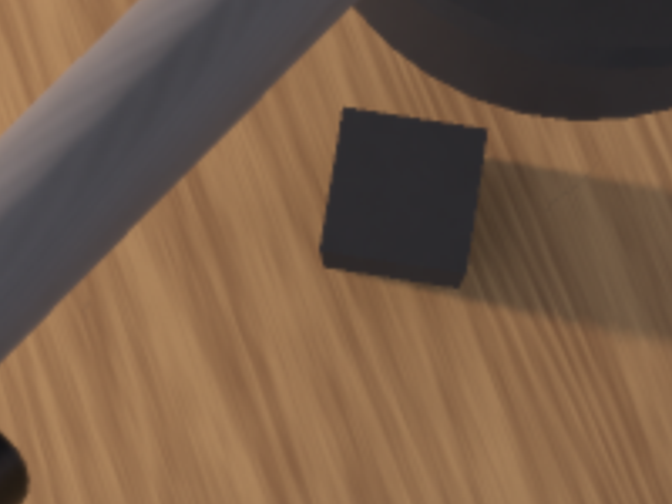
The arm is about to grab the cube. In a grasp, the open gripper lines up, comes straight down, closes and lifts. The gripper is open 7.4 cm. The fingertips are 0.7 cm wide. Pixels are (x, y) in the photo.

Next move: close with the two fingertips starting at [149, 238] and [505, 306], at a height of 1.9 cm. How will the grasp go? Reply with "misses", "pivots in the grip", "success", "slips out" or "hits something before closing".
slips out
